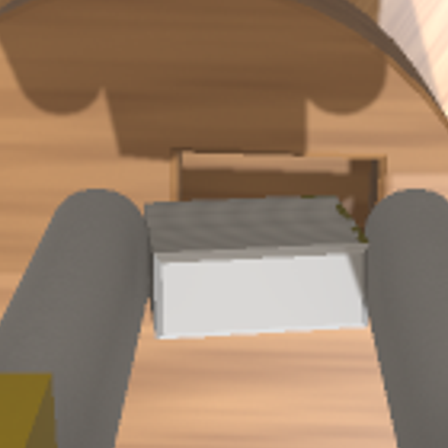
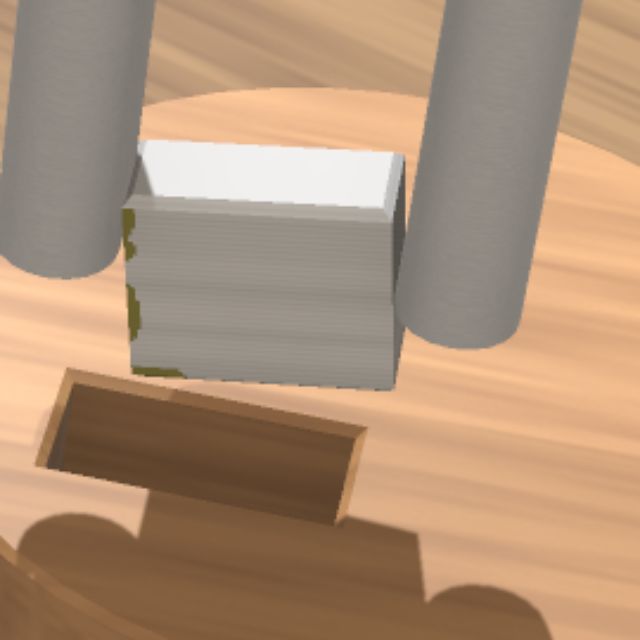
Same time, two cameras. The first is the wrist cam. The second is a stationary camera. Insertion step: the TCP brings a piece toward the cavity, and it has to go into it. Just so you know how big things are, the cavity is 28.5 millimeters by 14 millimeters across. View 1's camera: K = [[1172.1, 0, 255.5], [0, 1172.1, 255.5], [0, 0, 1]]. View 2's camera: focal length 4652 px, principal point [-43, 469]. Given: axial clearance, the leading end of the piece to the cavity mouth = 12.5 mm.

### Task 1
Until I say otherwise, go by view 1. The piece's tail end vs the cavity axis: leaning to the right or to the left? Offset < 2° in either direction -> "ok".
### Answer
Right
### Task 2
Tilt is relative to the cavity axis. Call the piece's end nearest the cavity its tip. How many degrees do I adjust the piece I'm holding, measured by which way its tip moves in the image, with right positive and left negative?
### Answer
8°
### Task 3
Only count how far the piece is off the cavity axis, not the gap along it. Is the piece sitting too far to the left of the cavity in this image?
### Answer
Yes
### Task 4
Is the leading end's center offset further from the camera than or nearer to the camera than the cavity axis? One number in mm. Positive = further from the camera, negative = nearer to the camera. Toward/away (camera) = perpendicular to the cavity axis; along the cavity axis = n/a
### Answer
0.0
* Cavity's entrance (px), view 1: [276, 205]
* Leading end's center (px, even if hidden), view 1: [239, 235]
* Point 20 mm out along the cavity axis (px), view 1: [279, 254]
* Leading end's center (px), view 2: [269, 355]
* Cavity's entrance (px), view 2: [202, 446]
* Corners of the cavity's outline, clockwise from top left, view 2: [74, 374], [357, 431], [335, 520], [45, 461]
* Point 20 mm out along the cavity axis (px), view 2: [225, 284]
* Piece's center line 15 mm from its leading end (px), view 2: [265, 229]
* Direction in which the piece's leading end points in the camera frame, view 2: [0.07, 0.77, 0.64]
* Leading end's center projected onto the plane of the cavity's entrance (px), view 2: [254, 455]
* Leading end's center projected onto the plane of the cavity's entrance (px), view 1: [240, 205]
